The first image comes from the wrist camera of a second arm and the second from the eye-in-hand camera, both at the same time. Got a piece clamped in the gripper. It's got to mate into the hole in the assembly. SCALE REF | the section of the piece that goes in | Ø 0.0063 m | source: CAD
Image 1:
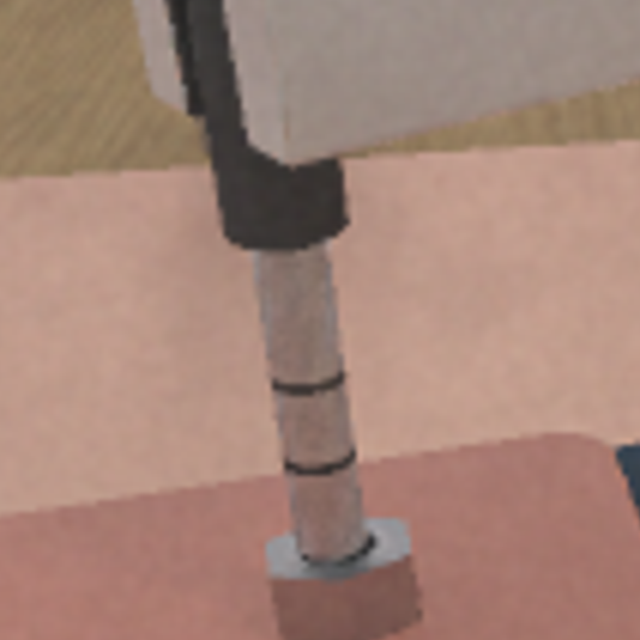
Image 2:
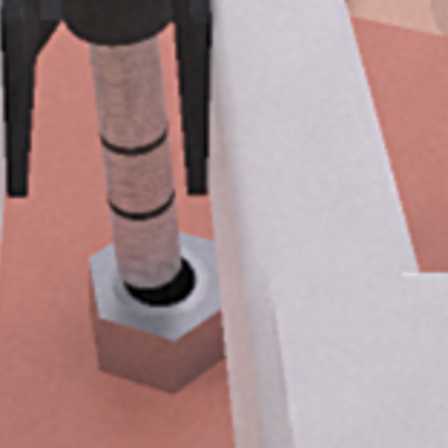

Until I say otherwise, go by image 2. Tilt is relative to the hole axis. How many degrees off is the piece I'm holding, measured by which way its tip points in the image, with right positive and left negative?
5°

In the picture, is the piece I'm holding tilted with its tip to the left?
No

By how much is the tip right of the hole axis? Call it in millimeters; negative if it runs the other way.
-1

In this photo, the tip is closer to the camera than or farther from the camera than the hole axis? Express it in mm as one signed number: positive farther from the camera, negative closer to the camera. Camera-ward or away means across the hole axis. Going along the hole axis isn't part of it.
1

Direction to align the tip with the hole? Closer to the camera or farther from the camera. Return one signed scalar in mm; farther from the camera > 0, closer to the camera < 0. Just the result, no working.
-1

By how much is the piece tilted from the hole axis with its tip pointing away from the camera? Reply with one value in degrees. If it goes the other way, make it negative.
0

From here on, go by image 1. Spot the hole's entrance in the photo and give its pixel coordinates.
[338, 547]

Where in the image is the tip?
[333, 550]

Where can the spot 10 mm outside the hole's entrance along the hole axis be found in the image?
[319, 442]

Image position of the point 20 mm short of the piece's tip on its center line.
[302, 340]

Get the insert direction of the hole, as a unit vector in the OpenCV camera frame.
[0.09, 0.86, 0.50]

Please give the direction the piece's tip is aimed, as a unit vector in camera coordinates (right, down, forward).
[0.05, 0.82, 0.57]

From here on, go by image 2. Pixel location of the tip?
[149, 269]

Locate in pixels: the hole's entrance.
[159, 278]

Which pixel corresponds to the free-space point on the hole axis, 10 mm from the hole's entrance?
[160, 196]

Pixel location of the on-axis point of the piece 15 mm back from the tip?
[135, 145]

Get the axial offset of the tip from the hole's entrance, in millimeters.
0

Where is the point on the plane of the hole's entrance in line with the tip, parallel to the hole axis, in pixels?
[149, 271]

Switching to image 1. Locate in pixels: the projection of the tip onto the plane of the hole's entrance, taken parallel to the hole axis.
[333, 553]
